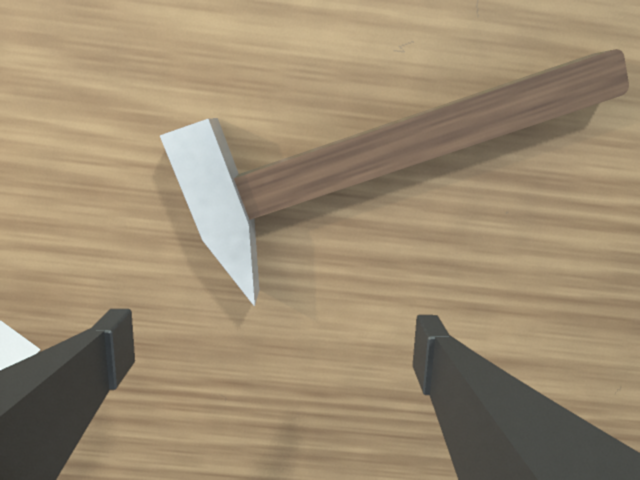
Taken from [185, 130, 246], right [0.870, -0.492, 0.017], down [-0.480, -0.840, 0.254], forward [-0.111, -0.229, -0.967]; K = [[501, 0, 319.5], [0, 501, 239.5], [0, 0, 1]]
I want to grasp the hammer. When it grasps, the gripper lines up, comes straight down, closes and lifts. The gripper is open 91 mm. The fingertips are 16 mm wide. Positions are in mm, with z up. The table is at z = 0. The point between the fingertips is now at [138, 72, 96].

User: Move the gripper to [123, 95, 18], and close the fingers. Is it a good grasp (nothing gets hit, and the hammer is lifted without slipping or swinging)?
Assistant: Yes.

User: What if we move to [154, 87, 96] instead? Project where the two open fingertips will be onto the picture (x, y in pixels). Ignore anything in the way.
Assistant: [148, 273] and [437, 280]

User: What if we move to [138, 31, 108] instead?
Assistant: [195, 455] and [478, 458]

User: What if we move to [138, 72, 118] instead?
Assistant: [107, 370] and [429, 375]

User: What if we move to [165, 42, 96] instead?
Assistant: [254, 371] and [526, 376]

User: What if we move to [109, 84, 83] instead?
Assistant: [58, 331] and [317, 336]

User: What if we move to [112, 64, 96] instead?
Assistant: [83, 390] and [355, 395]

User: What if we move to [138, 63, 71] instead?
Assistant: [171, 326] and [412, 331]

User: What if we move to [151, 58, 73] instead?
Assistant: [205, 323] and [448, 328]
